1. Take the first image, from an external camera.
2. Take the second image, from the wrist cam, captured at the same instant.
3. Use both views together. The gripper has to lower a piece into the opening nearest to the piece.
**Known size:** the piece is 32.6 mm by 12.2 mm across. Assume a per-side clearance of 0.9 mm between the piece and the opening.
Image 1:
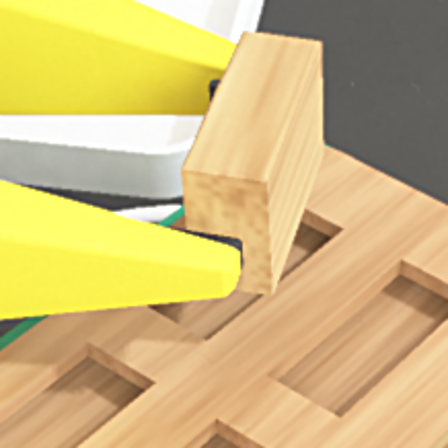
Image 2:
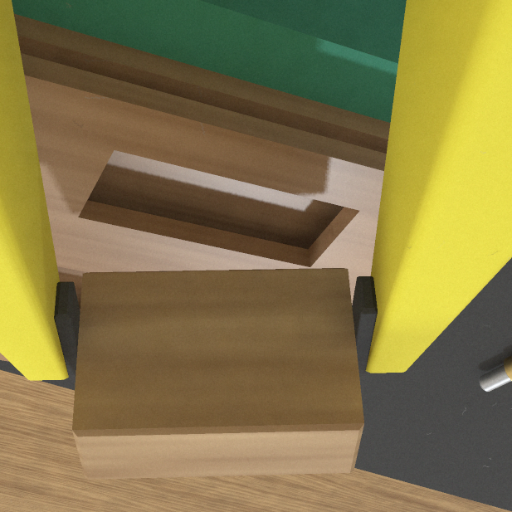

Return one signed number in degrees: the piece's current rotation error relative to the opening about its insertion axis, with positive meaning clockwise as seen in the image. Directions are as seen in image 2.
-25
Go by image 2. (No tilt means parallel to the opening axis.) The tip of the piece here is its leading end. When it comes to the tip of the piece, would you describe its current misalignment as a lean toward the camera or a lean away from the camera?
Away
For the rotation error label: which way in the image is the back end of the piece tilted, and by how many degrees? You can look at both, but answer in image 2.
Left, 3°
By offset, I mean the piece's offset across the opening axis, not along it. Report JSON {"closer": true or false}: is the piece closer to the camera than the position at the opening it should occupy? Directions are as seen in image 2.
{"closer": false}
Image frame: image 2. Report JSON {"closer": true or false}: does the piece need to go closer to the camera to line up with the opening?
{"closer": true}
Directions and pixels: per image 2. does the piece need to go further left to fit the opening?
no
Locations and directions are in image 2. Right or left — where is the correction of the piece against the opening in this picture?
Right
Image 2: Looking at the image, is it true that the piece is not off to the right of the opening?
Yes
